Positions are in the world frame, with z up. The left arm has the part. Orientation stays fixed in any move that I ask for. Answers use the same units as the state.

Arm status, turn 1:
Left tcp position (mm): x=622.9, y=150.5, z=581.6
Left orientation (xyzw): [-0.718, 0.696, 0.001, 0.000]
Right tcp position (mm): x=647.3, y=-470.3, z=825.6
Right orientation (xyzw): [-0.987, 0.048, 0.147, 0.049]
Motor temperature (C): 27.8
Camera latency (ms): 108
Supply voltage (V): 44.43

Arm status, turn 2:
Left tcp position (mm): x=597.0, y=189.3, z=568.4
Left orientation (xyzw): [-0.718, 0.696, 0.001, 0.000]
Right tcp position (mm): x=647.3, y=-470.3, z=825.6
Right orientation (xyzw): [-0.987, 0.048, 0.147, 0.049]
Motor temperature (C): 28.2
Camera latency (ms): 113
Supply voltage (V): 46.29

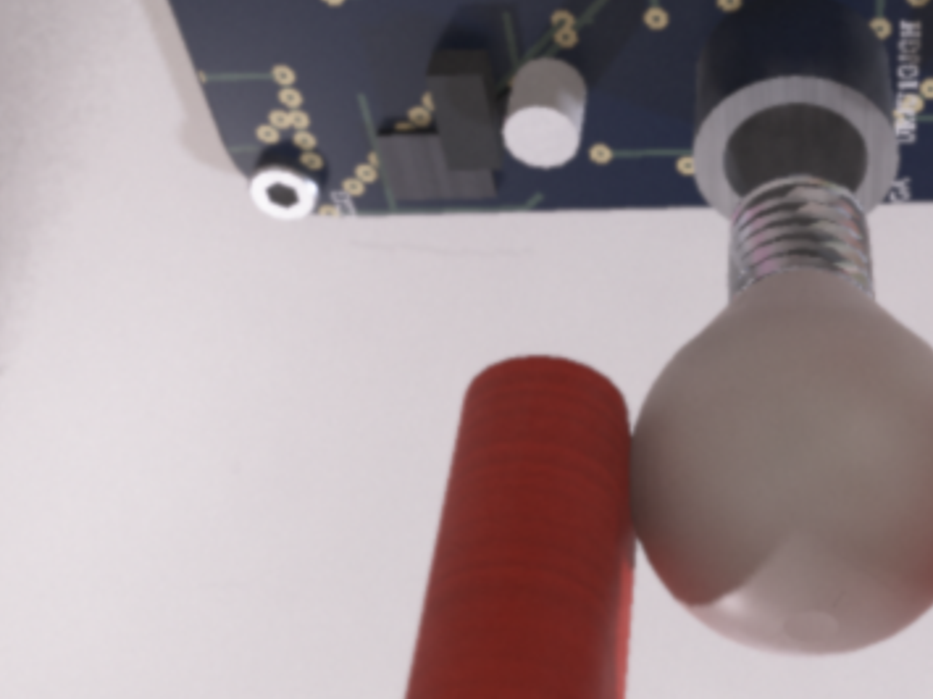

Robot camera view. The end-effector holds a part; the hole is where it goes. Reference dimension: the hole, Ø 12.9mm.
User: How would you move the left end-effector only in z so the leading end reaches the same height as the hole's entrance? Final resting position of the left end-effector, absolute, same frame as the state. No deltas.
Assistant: x=597.0, y=189.3, z=559.8
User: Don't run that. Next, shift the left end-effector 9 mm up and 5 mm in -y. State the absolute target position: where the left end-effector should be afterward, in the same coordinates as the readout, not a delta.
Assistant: x=597.0, y=184.3, z=577.4
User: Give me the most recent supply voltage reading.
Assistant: 46.29 V
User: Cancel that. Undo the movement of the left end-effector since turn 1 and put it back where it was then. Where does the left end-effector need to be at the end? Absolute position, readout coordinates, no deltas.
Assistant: x=622.9, y=150.5, z=581.6
